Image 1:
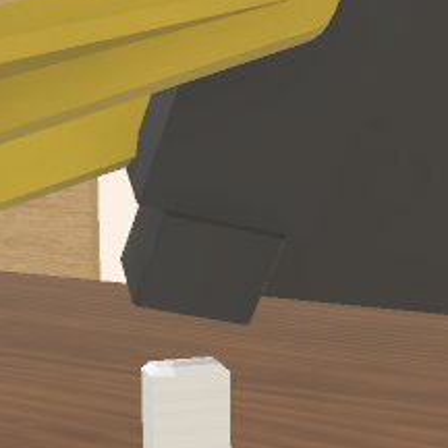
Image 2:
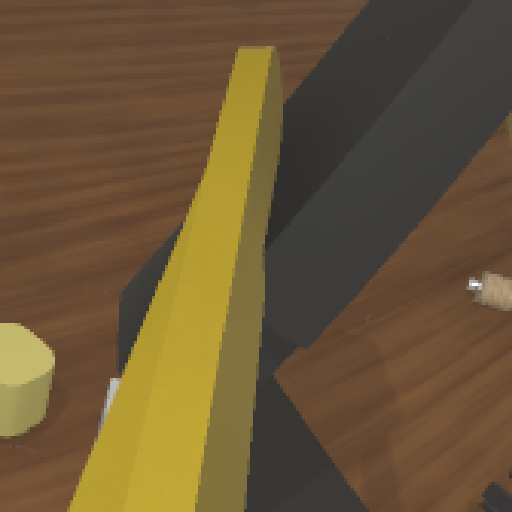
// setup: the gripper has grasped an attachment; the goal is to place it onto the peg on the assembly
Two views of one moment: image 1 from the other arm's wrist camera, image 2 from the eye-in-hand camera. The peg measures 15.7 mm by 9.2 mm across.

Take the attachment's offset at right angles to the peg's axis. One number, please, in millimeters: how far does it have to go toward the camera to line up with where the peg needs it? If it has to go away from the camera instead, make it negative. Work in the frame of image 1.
-2 mm

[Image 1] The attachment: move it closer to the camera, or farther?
Farther

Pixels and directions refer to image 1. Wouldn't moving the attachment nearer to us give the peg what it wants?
No

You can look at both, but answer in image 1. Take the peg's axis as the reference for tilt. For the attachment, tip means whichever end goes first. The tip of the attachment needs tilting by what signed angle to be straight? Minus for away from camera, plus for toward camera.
+21°

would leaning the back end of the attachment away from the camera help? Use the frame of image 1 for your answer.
yes

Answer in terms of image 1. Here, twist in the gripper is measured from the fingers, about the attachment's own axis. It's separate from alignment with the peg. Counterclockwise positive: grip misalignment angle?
+20°

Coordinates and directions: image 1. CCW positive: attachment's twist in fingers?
+20°

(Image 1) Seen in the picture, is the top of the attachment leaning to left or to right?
right

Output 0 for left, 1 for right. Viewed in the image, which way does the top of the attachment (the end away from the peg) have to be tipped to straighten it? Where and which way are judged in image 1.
0

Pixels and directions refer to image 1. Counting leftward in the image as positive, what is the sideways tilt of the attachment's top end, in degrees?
-19°
